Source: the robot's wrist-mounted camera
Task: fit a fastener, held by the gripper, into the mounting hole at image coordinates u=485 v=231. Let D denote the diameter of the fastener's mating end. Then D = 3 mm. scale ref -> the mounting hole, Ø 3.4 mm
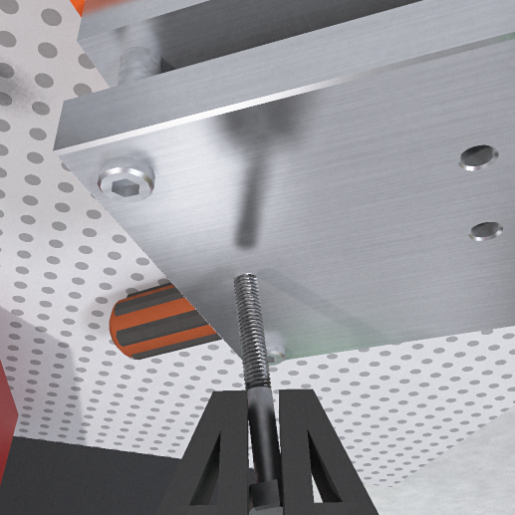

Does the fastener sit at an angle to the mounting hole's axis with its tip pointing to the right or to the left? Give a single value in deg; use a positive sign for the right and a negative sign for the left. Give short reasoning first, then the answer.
Tip at x=245, y=277
20 mm back along its center line: x=264, y=440
If it were straight, that would be at x=246, y=442
The difference has a component of 17.9 px to the right
At about 9.29 px/mm, that's 17.9 / 9.29 = 1.9 mm
Its back end leans asin(1.9 / 20) = 5° that way, so its tip points to the left
Answer: -5

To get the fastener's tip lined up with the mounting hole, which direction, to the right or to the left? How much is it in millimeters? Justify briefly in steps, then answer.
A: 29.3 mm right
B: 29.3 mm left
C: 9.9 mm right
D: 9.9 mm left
Tip at x=245, y=277, mounting hole at x=485, y=231
Gap along the axis ≈ 2.6 mm
Pushed straight in, it lands at x=244, y=260
Its miss has a component of 242.2 px to the left
Scale that way ≈ 8.26 px/mm
Offset = 242.2 / 8.26 = 29.3 mm
Answer: A

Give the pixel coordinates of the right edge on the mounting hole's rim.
x=500, y=229

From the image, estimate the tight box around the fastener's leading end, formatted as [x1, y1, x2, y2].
[233, 271, 257, 283]
